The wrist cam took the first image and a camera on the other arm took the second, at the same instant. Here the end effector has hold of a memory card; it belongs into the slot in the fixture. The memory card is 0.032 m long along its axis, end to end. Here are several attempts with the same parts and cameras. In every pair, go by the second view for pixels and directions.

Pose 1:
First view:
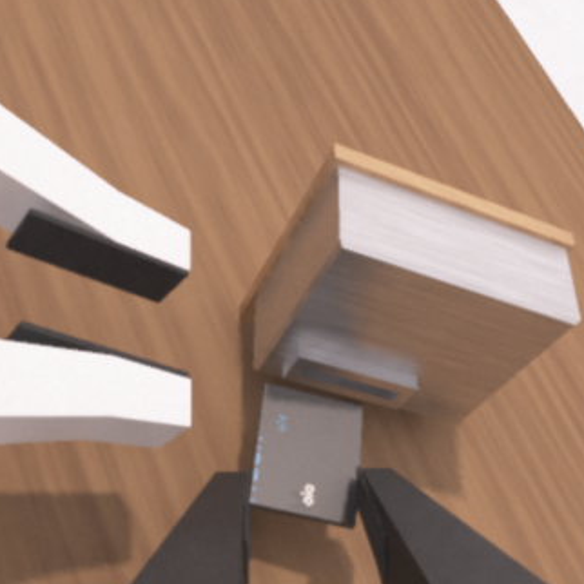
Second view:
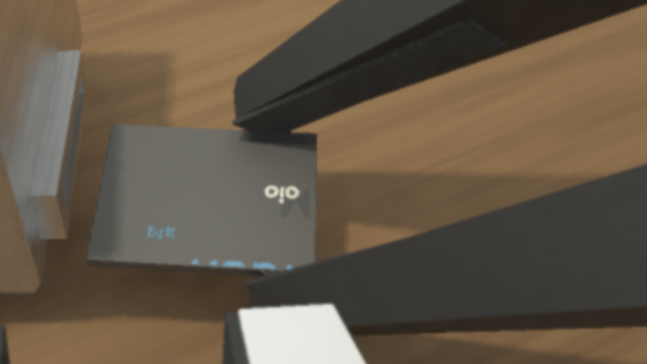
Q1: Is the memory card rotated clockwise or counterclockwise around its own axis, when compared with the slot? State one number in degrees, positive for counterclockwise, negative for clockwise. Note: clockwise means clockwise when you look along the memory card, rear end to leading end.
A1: 8
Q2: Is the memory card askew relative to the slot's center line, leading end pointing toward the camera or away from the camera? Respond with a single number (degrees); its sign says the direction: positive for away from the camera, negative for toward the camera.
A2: 3
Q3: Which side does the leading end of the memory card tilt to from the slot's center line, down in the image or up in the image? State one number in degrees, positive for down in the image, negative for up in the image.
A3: -4
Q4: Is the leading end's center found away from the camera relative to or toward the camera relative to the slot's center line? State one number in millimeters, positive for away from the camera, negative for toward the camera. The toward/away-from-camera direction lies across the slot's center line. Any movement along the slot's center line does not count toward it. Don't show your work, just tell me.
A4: -4.2
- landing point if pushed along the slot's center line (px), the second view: x=69, y=192
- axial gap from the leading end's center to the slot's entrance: 4.6 mm

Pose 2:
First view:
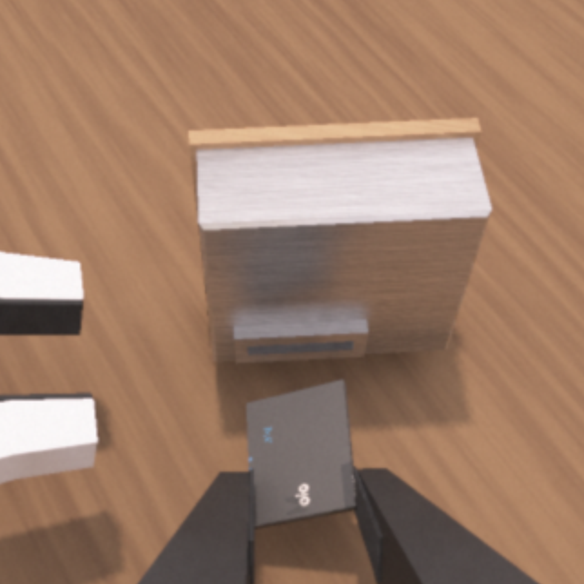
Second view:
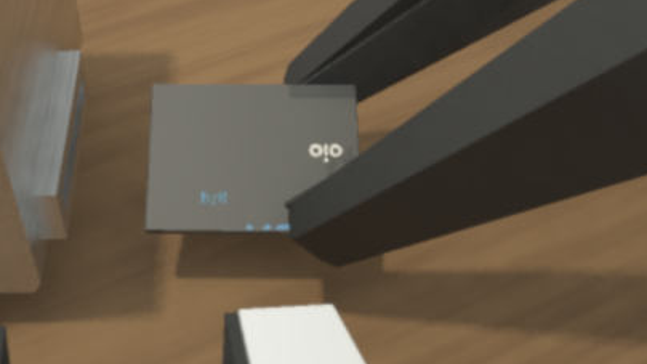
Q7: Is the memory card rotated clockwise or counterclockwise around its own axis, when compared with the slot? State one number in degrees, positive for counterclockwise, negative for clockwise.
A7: 22
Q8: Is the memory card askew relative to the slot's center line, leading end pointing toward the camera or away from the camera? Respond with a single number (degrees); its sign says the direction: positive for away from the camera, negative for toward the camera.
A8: 0
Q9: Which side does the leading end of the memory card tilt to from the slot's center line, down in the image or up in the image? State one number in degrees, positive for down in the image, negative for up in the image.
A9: -2
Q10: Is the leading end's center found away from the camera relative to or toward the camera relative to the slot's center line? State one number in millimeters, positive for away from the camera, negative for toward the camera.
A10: -0.1
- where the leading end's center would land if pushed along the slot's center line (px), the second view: x=74, y=158
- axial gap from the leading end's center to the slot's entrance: 11.6 mm

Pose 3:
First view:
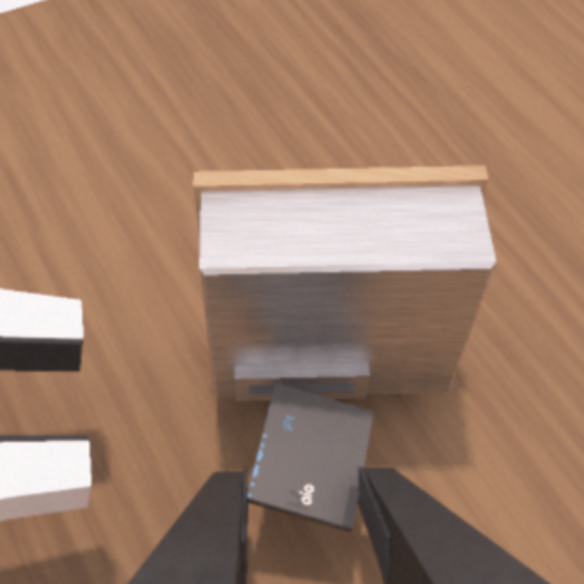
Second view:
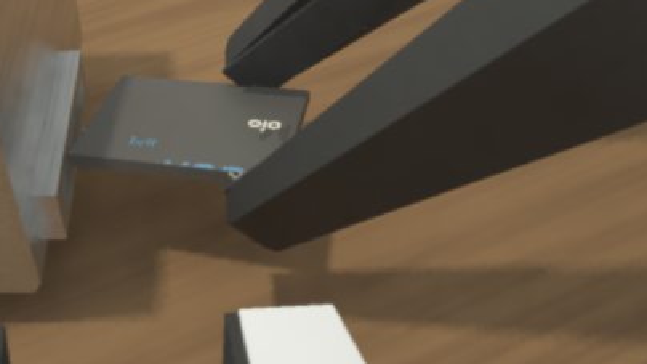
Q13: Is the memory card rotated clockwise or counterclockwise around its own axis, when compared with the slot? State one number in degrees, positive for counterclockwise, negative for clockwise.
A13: -12
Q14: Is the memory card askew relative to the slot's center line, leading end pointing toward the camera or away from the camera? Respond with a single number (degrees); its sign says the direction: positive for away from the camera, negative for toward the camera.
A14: 13
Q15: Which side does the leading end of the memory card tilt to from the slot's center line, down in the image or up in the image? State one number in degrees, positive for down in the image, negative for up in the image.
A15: -7
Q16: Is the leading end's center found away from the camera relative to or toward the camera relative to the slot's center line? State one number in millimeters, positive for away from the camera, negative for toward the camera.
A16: 3.9
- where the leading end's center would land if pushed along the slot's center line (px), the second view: x=78, y=117
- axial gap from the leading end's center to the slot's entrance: 3.0 mm

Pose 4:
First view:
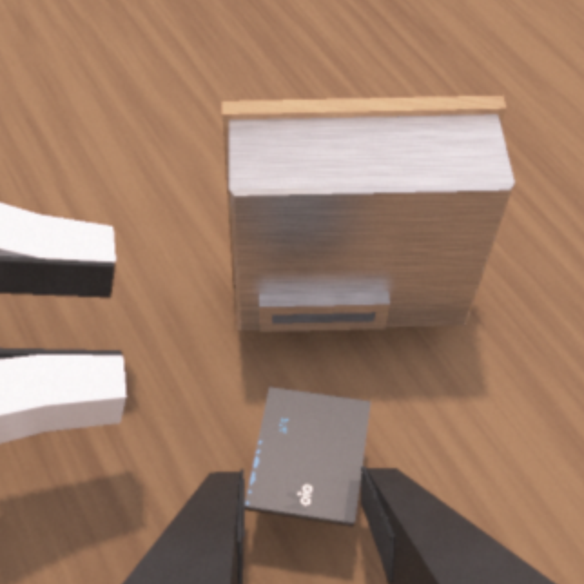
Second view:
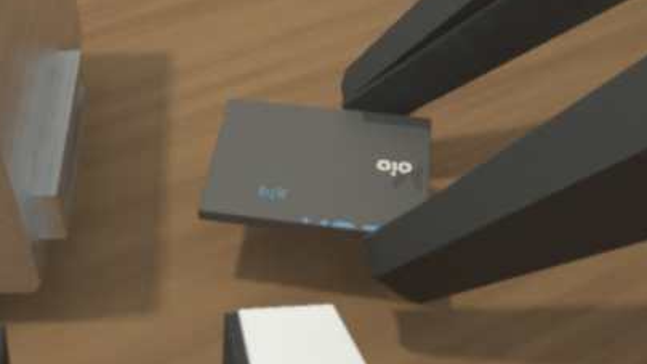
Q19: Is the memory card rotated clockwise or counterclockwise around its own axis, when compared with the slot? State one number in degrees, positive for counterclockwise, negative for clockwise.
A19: 0
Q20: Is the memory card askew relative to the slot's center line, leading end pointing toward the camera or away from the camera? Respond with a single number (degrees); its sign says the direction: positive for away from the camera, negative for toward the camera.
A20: 9
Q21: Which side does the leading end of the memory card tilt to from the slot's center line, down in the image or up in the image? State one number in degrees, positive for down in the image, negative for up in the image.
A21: -7
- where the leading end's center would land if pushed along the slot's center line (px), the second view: x=74, y=158
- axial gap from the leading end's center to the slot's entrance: 21.6 mm
